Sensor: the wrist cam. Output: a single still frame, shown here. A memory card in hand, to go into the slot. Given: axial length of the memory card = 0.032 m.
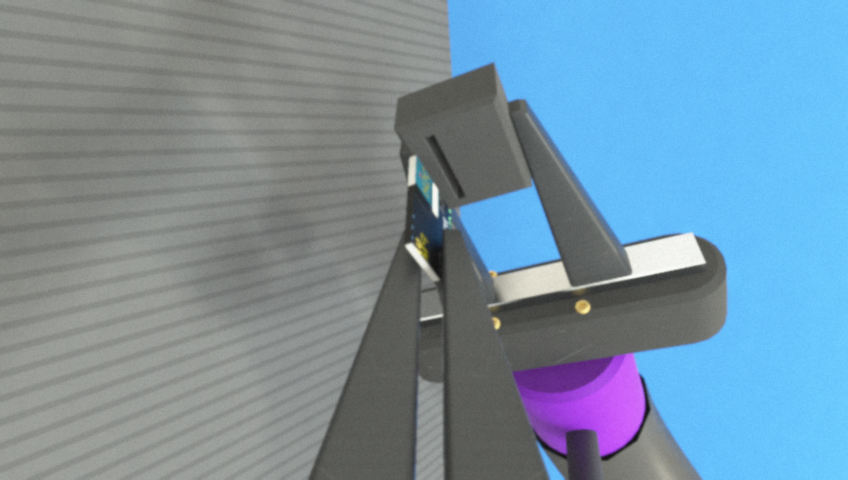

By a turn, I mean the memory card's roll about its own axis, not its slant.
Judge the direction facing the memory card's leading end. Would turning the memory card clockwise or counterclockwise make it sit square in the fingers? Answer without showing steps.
counterclockwise
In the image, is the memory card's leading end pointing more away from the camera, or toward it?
away
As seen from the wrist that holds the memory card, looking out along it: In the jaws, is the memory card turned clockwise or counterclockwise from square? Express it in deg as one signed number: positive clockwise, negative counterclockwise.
-26
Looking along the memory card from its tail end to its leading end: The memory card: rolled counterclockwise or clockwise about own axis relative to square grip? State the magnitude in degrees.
counterclockwise, 26°
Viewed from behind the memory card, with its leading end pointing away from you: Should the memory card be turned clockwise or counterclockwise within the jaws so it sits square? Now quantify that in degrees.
clockwise, 26°
